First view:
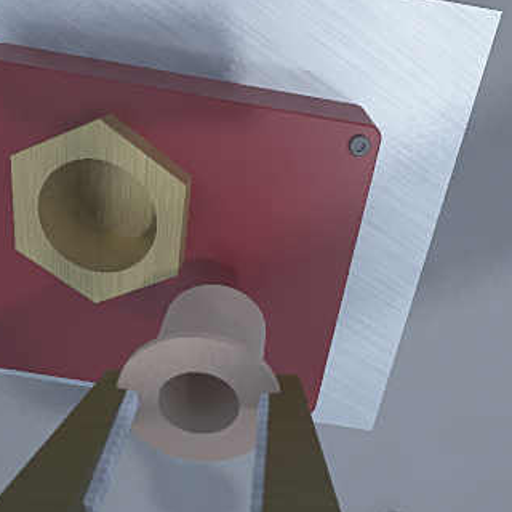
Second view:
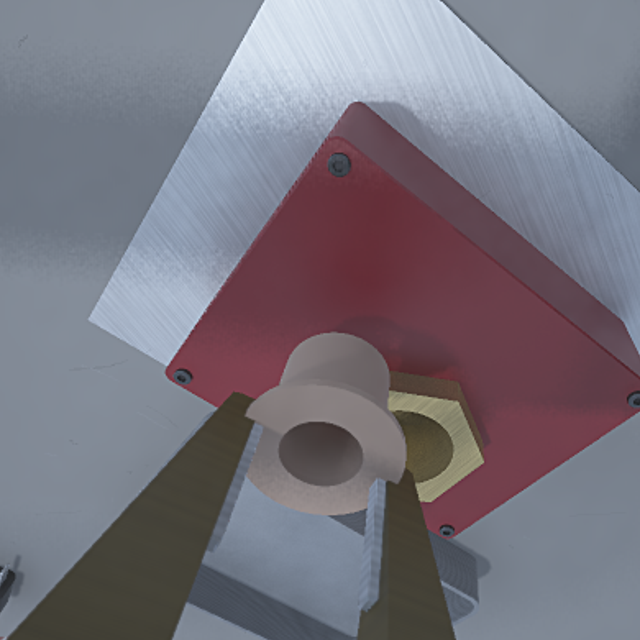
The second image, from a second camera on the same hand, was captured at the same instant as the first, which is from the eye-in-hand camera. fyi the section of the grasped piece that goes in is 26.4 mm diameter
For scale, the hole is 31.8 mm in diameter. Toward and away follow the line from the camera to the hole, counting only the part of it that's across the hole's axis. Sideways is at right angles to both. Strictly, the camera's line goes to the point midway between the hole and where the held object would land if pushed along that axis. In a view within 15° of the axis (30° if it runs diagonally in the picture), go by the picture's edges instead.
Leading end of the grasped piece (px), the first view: (215, 328)
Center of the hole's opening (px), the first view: (97, 218)
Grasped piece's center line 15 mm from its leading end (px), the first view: (207, 364)
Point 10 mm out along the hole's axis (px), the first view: (84, 231)
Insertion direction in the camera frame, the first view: [0.04, -0.44, 0.90]
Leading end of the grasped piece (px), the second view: (337, 377)
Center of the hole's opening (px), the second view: (402, 449)
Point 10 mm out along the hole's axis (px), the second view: (399, 473)
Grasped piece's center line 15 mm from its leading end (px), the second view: (329, 414)
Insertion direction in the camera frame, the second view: [0.07, -0.57, 0.82]
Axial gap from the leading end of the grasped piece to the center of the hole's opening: 13.3 mm
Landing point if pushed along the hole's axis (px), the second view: (345, 347)
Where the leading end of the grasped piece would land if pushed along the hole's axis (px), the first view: (221, 304)
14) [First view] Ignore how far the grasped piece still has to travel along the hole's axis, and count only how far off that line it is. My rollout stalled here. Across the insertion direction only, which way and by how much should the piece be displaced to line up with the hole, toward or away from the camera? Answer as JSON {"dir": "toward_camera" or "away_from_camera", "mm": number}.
{"dir": "toward_camera", "mm": 5.1}
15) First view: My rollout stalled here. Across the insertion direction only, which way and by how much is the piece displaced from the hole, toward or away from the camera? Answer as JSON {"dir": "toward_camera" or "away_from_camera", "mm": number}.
{"dir": "away_from_camera", "mm": 5.1}
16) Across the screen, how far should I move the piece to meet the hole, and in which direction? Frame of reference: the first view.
40.4 mm to the left
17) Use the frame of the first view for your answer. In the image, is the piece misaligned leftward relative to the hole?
No
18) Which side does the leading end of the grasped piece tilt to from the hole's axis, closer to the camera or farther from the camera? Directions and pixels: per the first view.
Closer
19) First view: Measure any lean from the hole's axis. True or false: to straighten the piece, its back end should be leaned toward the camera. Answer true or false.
true
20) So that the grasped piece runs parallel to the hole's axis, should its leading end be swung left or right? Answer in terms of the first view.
Right
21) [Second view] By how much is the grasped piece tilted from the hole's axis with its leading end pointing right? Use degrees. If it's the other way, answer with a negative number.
-1
